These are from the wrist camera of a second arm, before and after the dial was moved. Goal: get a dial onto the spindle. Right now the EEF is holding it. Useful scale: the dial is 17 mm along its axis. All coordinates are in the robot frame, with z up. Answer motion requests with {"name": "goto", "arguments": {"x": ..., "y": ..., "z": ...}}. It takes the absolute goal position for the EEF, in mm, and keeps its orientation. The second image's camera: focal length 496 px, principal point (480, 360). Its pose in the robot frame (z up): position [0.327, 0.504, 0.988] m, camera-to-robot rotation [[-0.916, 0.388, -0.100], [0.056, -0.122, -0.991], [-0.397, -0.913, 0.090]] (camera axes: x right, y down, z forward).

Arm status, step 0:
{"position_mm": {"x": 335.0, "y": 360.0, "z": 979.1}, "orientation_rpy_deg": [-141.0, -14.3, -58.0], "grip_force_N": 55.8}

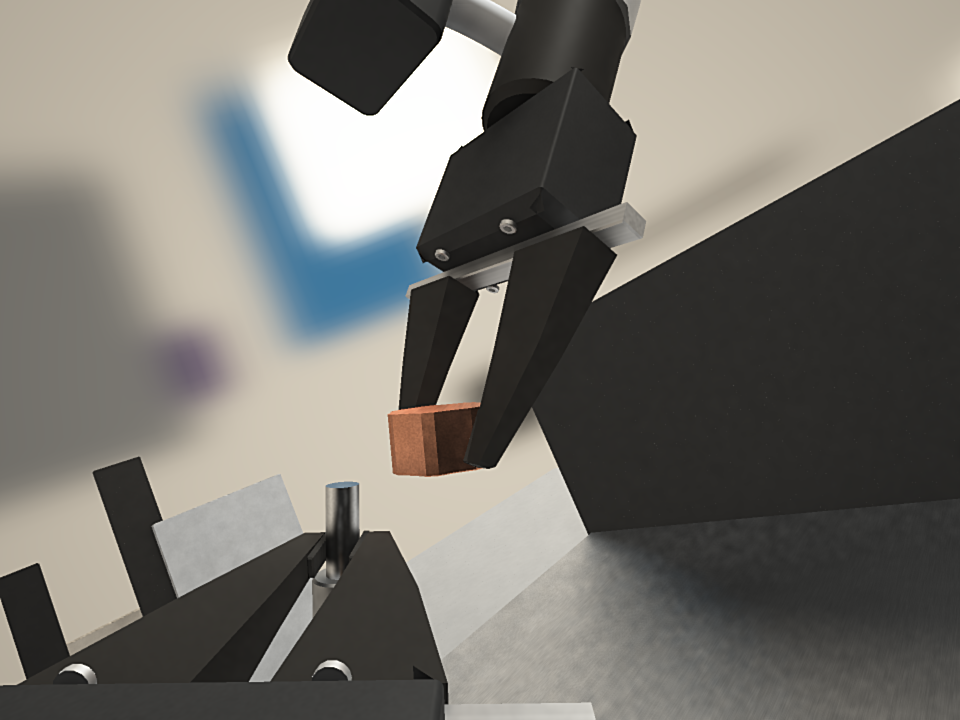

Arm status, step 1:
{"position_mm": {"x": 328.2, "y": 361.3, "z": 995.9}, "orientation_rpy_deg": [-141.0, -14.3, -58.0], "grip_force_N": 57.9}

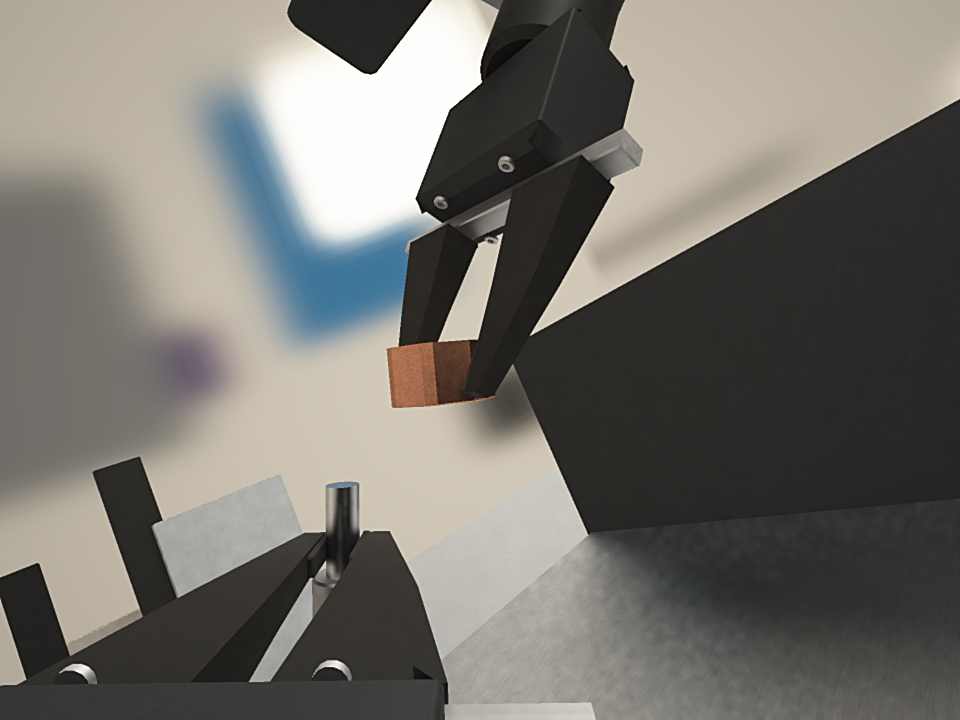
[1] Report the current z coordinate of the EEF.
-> 995.9

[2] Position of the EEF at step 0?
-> {"x": 335.0, "y": 360.0, "z": 979.1}
